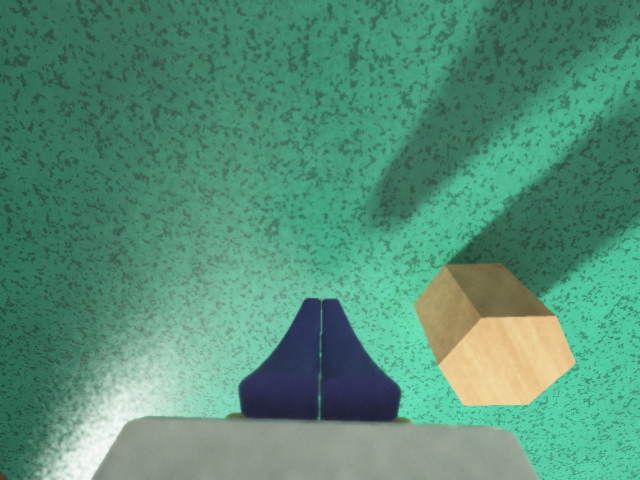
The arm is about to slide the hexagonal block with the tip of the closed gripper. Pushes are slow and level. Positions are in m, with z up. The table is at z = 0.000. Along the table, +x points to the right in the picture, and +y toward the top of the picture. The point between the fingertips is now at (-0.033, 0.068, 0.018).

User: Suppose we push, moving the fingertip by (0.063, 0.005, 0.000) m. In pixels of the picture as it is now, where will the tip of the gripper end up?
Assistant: (490, 303)

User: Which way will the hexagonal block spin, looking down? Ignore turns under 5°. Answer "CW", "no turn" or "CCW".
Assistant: CW

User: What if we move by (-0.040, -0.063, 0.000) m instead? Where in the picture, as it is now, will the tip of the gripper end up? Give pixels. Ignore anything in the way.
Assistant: (234, 421)

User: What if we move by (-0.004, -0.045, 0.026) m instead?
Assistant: (309, 456)
